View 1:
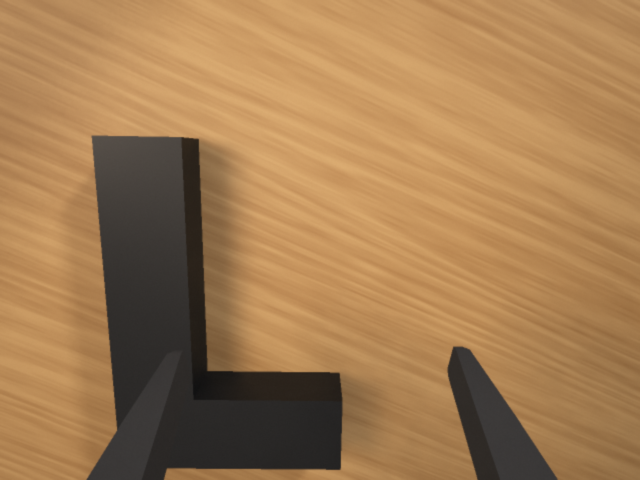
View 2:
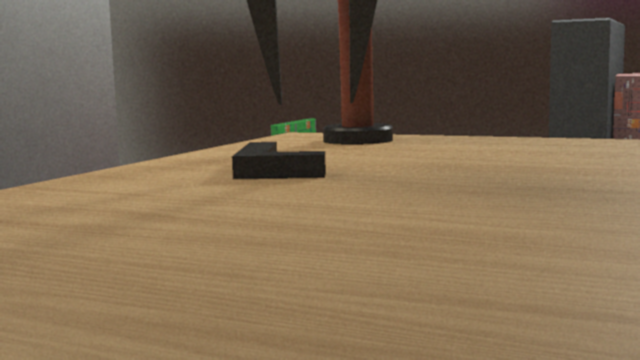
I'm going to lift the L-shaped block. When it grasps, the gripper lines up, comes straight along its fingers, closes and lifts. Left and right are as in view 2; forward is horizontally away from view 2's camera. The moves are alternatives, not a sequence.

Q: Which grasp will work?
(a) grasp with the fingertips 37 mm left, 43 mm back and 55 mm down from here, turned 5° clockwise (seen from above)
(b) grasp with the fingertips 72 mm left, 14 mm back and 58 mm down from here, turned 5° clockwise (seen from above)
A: (b)
